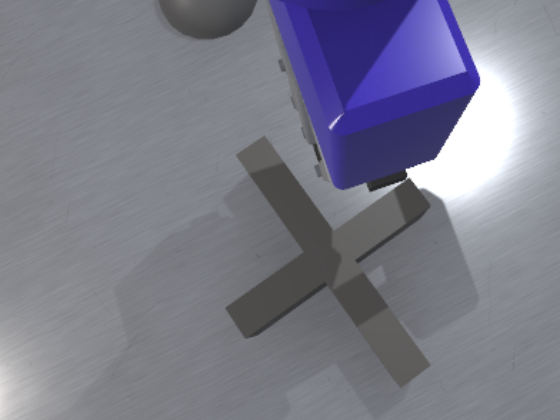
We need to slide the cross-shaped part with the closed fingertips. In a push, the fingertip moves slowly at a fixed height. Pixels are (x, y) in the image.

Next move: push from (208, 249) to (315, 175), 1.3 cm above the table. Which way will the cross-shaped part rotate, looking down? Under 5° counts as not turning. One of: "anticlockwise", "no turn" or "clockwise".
clockwise

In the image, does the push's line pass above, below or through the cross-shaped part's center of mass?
Above it

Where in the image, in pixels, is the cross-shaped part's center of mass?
(330, 259)
